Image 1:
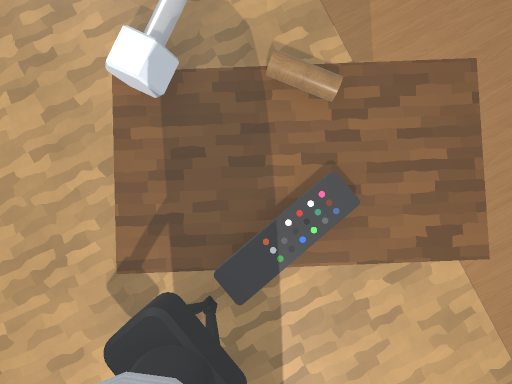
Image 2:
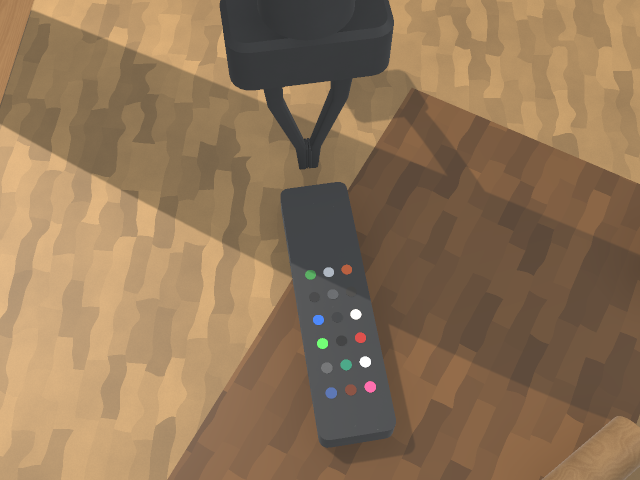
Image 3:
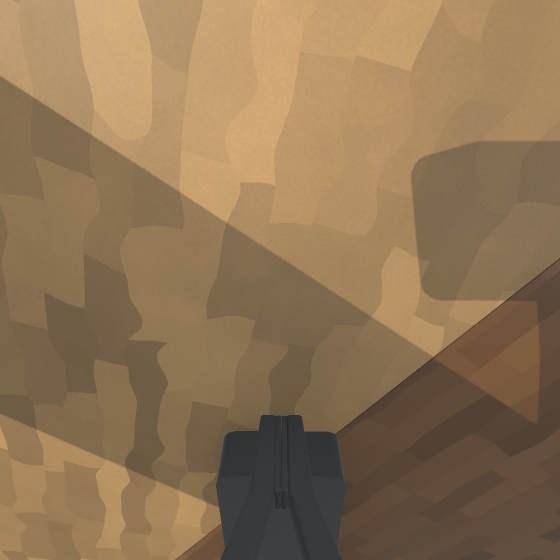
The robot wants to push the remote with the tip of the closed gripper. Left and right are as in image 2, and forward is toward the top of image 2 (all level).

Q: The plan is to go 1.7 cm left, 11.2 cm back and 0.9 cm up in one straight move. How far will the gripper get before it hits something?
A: About 1.8 cm
